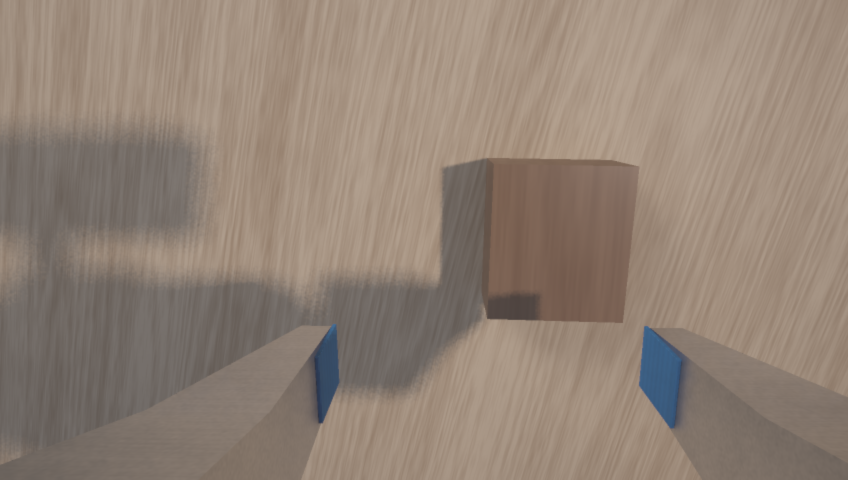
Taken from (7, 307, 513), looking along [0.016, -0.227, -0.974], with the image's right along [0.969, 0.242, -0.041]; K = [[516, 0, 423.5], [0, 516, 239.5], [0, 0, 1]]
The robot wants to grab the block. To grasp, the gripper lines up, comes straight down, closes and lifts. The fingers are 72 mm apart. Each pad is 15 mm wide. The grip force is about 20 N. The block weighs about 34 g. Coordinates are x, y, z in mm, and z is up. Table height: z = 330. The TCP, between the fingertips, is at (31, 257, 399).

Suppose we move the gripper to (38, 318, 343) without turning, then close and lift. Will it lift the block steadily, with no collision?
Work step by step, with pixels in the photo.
Open fingertips: (435, 112) and (663, 109)
Their height above the table: 13 mm
Way in: clear.
Between the pads: nothing. They close 8 mm to the side of it.
Answer: No
